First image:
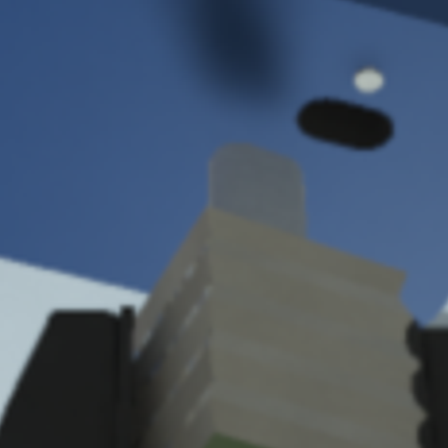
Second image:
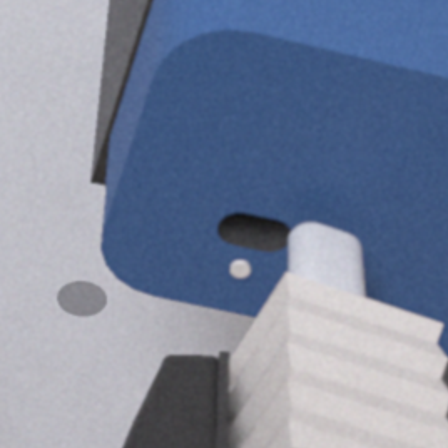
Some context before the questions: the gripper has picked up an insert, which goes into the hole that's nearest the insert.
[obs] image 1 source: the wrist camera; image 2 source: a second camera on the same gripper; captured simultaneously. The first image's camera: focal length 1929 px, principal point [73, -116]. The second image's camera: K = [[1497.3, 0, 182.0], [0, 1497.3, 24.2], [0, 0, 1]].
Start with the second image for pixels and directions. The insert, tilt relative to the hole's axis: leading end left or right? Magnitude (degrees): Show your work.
Leading end at [324, 243]
20 mm back along its center line: [332, 402]
If it were straight, that would be at [338, 401]
The difference has a component of 6.6 px left
At about 11.44 px/mm, that's 6.6 / 11.44 = 0.6 mm
Its back end leans asin(0.6 / 20) = 2° that way, so its leading end points right
Final answer: right, 2 degrees
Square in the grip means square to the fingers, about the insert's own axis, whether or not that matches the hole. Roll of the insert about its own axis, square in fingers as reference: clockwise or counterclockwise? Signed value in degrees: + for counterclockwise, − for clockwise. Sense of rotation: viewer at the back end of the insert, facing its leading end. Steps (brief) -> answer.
Across its leading end, its midline runs from [290, 231] to [358, 254]
Square in the fingers, that would run from [287, 241] to [362, 244]
So it's rolled about 21° clockwise
Final answer: -21
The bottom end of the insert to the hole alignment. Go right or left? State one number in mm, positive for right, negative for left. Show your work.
Leading end at [324, 243], hole at [254, 232]
Gap along the axis ≈ 3.4 mm
Pushed straight in, it lands at [322, 219]
Its miss has a component of 68.8 px right
Scale that way ≈ 9.93 px/mm
Offset = 68.8 / 9.93 = 6.9 mm
Final answer: -6.9
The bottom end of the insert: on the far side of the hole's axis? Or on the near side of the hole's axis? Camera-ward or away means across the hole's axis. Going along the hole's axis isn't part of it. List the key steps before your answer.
The second image: leading end at [324, 243], hole at [254, 232]
The first image: leading end at [255, 167], hole at [345, 124]
Let g be the gap along the axis, d the offset away from the second image's camera, and s the offset to the right in the second image
s ≈ 6.9 mm
In the second image it looks 1.2 mm out along the axis: 0.68 g + 0.73 d - 0.02 s = 1.2
In the first image it looks 3.0 mm out along the axis: 0.69 g - 0.73 d - 0.03 s = 3.0
Solving: g = 3.3 mm, d = -1.3 mm
Final answer: near side
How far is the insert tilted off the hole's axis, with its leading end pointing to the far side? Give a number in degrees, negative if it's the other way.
-1
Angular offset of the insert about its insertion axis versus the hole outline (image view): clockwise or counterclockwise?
clockwise
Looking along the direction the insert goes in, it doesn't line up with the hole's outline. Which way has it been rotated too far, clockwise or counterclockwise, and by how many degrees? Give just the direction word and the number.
clockwise 7
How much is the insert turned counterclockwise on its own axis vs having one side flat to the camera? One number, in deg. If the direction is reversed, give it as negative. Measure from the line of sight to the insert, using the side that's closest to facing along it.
-27
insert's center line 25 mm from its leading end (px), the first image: [267, 433]
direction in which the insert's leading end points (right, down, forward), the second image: [0.05, -0.58, 0.81]
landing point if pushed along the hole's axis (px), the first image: [255, 137]
